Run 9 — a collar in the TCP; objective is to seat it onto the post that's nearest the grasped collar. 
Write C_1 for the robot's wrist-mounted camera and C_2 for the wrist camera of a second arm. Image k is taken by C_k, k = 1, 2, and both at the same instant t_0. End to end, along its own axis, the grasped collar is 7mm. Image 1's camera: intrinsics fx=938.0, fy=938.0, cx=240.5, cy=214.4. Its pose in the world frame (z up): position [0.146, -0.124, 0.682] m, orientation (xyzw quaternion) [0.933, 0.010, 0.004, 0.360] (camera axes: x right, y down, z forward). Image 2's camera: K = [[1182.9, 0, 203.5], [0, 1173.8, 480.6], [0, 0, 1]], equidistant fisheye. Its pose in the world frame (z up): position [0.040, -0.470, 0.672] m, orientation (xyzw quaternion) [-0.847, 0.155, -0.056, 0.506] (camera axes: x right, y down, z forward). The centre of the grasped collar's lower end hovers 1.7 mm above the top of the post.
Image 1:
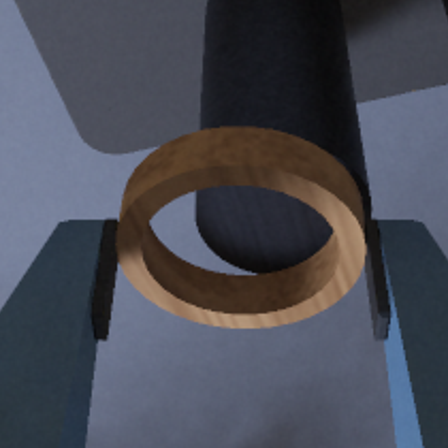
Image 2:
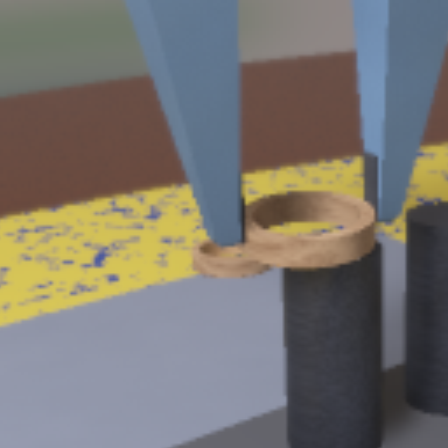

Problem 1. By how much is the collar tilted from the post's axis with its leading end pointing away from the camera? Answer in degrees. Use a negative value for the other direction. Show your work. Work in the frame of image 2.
If it were straight, the collar would be seen about 73° from end-on
It's seen about 67° from end-on
Its back end leans 73 - 67 = 6° closer to the camera, so its leading end points farther from the camera
Answer: 6
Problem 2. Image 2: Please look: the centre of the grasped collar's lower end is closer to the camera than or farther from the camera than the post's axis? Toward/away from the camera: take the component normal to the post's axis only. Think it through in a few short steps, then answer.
Image 2: leading end at (307, 241), post at (331, 246)
Image 1: leading end at (242, 214), post at (283, 214)
Let g be the gap along the axis, d the offset away from image 2's camera, and s the offset to the right in image 2
s ≈ -6.0 mm
In image 2 it looks 1.3 mm out along the axis: 0.95 g + 0.3 d = 1.3
In image 1 it looks -0.3 mm out along the axis: 0.67 g - 0.65 d + 0.35 s = -0.3
Solving: g = 1.7 mm, d = -1.0 mm
Answer: closer
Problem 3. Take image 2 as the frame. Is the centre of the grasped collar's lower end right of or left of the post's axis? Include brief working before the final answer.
Leading end at (307, 241), post at (331, 246)
Gap along the axis ≈ 1.7 mm
Pushed straight on, it lands at (307, 248)
Its miss has a component of 24.2 px left
Scale that way ≈ 4.06 px/mm
Offset = 24.2 / 4.06 = 6.0 mm
Answer: left
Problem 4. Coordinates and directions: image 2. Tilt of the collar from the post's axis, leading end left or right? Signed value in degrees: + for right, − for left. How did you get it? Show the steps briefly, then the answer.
Leading end at (307, 241)
10 mm back along its center line: (305, 204)
If it were straight, that would be at (305, 203)
The difference has a component of 0.1 px right
At about 4.13 px/mm, that's 0.1 / 4.13 = 0.0 mm
Its back end leans asin(0.0 / 10) = 0° that way
Answer: 0
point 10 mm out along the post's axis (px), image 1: (285, 264)
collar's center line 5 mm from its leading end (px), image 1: (240, 241)
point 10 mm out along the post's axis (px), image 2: (330, 207)
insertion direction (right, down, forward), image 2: [0.06, 0.87, 0.48]
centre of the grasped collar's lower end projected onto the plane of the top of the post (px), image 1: (242, 206)
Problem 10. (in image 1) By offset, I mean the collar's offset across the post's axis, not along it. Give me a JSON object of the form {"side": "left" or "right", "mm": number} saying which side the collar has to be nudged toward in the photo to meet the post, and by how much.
{"side": "right", "mm": 5.8}
